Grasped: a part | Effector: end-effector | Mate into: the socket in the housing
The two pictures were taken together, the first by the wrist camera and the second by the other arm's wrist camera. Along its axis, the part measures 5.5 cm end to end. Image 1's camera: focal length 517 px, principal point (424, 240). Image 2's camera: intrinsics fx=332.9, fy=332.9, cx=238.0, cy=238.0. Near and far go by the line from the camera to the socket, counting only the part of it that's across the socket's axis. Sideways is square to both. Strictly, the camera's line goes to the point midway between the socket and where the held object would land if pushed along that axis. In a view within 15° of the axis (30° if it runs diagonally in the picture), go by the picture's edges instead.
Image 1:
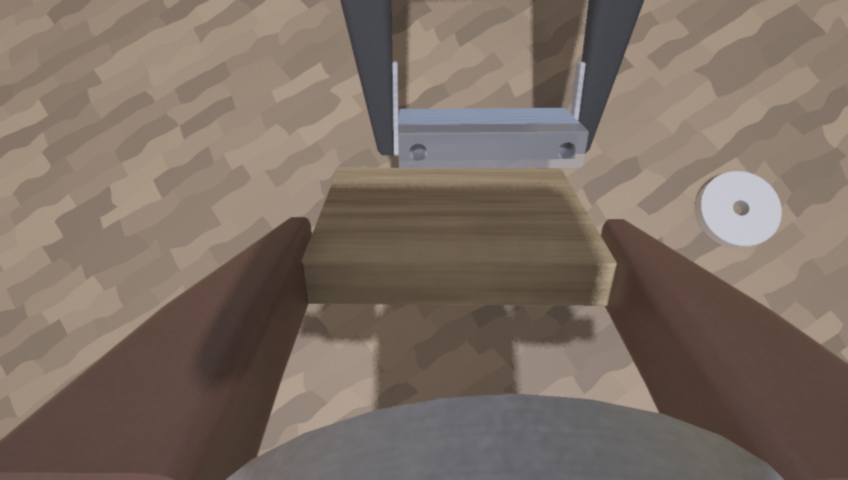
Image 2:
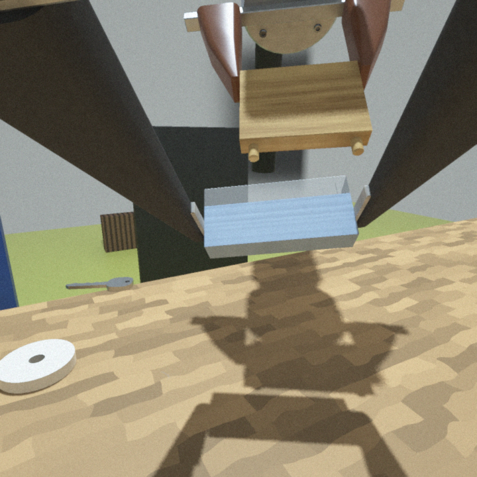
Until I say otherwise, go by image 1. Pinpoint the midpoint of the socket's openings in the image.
(493, 151)
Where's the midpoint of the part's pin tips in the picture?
(448, 173)
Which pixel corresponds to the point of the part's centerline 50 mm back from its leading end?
(456, 271)
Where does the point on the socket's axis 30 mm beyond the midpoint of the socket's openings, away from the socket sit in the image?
(511, 190)
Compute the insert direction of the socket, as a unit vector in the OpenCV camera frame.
[-0.05, -0.49, 0.87]
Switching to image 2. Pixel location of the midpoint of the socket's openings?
(274, 190)
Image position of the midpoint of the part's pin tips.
(305, 156)
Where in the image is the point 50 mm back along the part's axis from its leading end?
(297, 80)
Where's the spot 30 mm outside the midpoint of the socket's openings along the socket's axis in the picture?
(268, 137)
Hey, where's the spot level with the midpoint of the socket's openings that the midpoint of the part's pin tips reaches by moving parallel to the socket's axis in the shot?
(310, 187)
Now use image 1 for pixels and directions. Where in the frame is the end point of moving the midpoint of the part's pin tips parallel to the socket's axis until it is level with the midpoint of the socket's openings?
(443, 153)
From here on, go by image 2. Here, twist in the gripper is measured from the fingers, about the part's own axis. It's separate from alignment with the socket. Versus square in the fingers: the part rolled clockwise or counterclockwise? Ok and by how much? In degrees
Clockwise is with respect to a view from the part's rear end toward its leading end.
0°
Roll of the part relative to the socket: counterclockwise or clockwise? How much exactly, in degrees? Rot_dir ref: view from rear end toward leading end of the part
0°
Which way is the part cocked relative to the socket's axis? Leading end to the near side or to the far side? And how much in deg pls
near side, 1°
